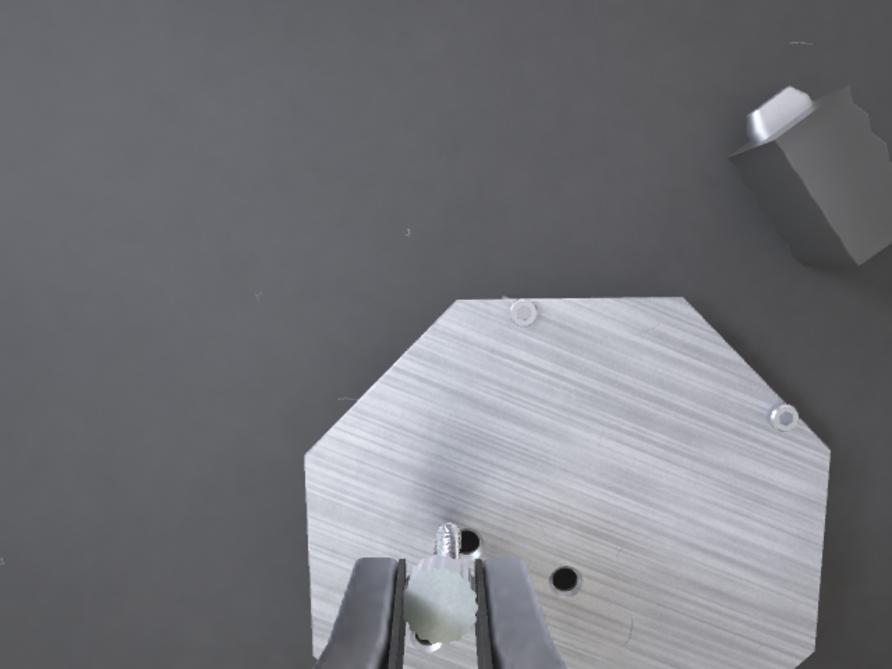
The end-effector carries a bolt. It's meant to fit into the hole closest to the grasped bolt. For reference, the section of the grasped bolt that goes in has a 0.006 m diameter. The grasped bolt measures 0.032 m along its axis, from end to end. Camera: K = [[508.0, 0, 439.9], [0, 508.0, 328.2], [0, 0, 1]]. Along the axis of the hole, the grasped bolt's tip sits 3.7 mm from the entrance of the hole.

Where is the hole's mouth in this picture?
[467, 544]

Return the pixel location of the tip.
[449, 534]

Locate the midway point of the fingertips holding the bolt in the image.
[440, 583]

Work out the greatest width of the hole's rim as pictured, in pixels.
26

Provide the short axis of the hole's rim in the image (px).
24

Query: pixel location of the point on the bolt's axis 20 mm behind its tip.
[443, 573]

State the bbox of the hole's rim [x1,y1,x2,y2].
[454, 532, 479, 556]

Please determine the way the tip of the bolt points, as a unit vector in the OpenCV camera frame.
[0.07, -0.01, 1.00]

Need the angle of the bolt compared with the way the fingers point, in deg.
20

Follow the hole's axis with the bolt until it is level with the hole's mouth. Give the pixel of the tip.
[449, 527]

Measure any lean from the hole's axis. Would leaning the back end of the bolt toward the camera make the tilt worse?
Yes

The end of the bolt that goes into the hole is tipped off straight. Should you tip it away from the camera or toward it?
toward

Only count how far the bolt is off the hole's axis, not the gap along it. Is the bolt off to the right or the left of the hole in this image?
The left

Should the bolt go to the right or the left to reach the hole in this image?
The right

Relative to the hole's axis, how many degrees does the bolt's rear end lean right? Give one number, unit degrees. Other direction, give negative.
-4

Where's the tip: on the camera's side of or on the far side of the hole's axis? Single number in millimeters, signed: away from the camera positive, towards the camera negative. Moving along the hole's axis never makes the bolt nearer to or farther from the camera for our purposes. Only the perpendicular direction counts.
-5.0

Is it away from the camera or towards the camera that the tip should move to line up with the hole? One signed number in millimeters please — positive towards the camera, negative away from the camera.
-5.0

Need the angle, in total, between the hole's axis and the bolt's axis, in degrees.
8
